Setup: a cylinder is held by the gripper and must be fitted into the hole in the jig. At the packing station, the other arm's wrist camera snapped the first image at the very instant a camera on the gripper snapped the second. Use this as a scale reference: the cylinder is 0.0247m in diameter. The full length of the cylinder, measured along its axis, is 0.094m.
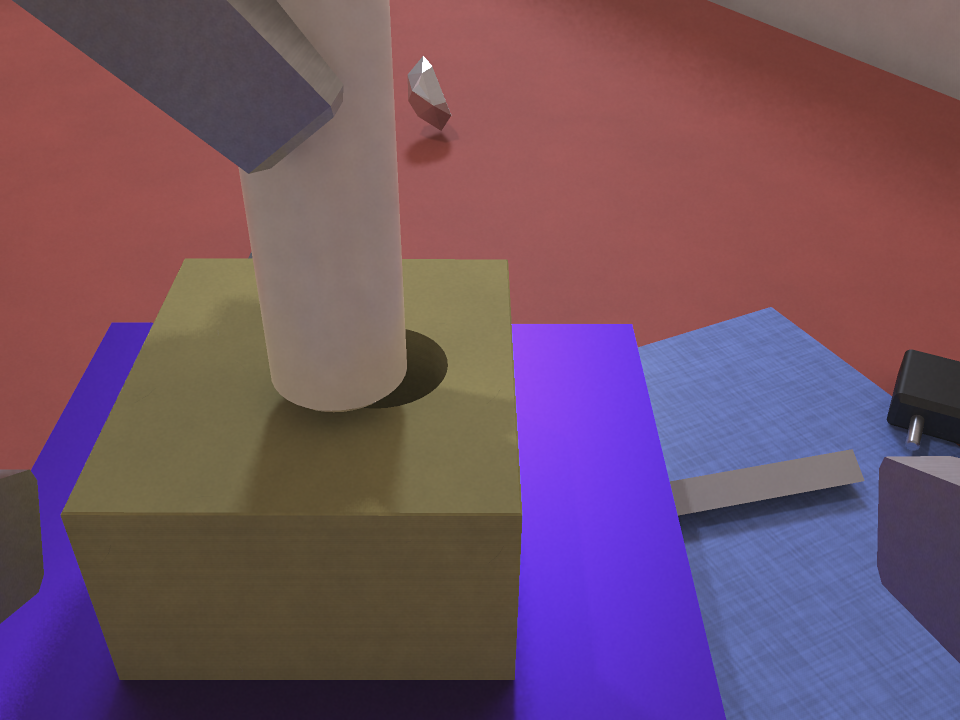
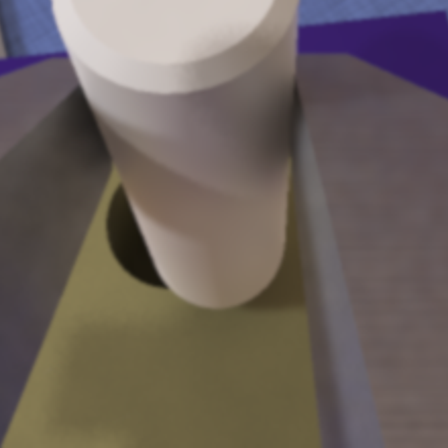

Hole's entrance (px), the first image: (380, 365)
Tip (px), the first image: (340, 376)
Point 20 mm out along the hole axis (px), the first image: (374, 276)
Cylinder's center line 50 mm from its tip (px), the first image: (314, 115)
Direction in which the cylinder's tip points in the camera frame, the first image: [-0.01, 0.81, 0.59]
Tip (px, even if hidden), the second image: (218, 241)
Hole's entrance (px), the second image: (172, 218)
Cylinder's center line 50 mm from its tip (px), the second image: (201, 139)
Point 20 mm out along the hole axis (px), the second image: (162, 184)
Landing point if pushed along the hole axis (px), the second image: (219, 247)
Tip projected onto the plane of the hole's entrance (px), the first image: (341, 392)

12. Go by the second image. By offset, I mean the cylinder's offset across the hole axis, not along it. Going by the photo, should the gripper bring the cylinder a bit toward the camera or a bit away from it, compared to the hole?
A bit away from the camera, 7.6 mm.

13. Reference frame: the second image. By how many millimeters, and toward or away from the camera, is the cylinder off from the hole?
7.6 mm toward the camera.

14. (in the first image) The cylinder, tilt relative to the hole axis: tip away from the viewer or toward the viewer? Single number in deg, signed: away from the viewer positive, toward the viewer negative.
0.0
